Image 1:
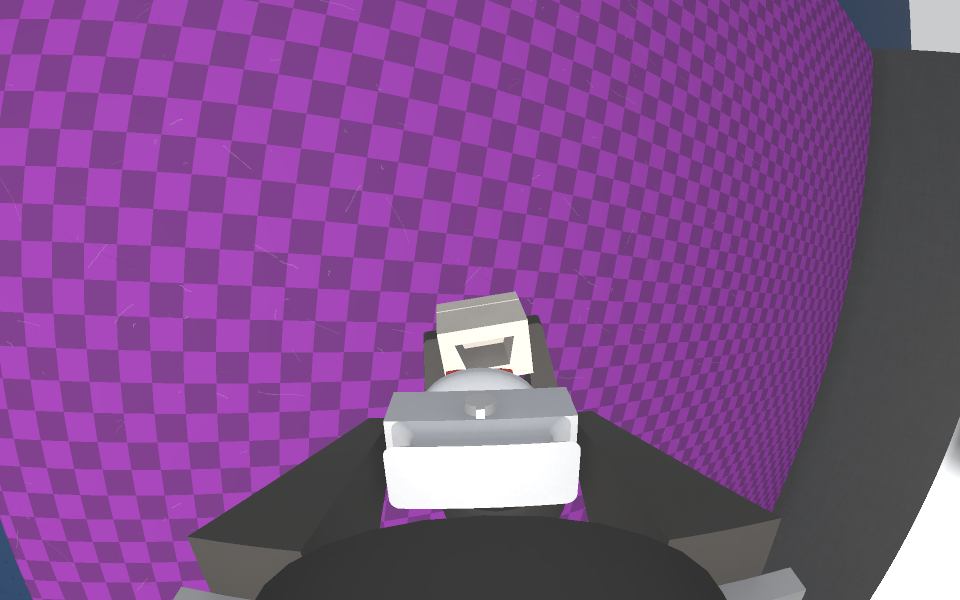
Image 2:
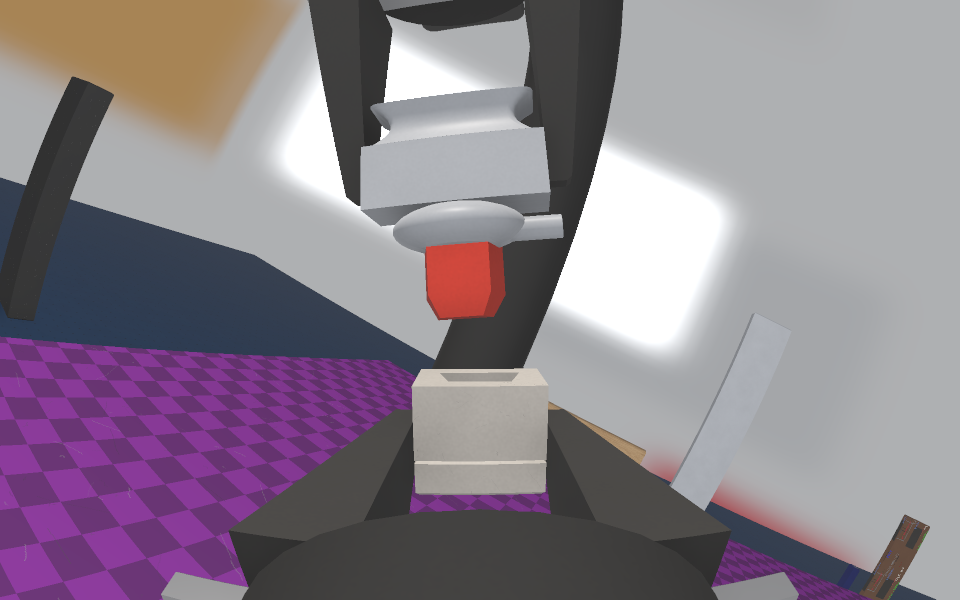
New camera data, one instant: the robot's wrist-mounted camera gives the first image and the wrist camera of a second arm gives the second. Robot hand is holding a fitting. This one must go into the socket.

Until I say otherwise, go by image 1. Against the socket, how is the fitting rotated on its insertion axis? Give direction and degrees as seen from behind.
Clockwise 7°
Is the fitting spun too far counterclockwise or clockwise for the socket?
Clockwise
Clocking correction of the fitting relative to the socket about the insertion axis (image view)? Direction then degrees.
CCW 7 deg
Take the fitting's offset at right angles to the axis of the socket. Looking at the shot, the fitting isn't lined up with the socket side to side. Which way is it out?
Left
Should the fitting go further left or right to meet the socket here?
right
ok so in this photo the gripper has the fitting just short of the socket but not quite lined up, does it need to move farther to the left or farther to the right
farther to the right
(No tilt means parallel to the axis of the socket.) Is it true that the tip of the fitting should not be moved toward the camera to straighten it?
No
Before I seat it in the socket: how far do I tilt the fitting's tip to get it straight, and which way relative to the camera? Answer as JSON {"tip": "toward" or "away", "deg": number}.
{"tip": "toward", "deg": 9}
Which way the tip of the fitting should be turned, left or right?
It should be turned to the left.
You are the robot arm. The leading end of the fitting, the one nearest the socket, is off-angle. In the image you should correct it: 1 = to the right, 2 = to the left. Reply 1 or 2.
2
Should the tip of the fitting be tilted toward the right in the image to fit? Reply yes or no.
no
